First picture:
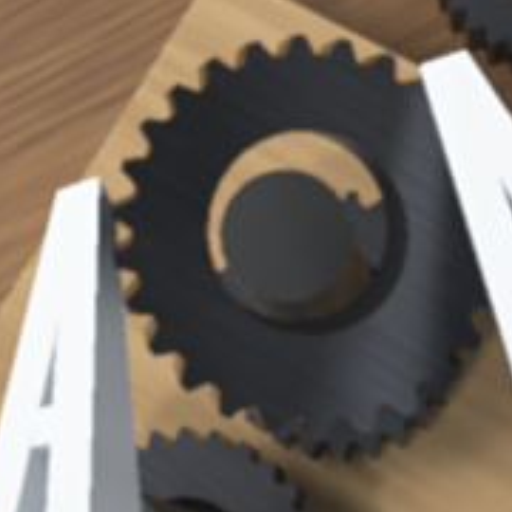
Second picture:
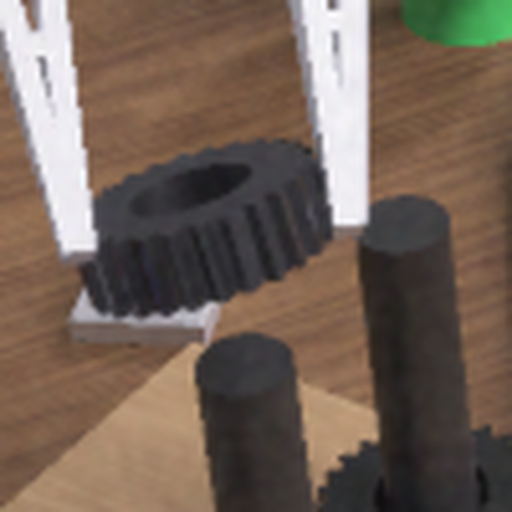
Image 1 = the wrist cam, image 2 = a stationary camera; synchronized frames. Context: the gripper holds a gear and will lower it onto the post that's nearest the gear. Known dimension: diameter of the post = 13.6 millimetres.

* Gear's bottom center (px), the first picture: (294, 225)
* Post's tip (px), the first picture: (285, 234)
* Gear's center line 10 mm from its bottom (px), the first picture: (307, 231)
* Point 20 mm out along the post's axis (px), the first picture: (258, 185)
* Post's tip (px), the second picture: (244, 364)
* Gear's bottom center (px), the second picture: (214, 264)
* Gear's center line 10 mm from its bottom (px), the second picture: (191, 195)
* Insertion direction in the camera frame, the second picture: [0.05, 0.82, 0.56]
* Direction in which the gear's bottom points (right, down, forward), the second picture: [0.26, 0.92, 0.30]
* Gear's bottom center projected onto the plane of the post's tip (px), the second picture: (227, 353)
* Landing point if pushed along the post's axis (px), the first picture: (311, 258)
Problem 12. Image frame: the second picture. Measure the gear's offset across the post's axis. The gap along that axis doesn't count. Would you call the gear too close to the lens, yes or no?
No
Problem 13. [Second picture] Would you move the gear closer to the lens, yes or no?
Yes
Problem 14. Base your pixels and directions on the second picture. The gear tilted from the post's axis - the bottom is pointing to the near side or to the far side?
Near side
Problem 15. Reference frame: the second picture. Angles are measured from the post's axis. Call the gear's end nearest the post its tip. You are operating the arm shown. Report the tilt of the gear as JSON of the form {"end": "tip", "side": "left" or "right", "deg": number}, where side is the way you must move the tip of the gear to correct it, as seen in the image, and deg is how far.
{"end": "tip", "side": "left", "deg": 9}
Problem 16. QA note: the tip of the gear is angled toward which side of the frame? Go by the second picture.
Right
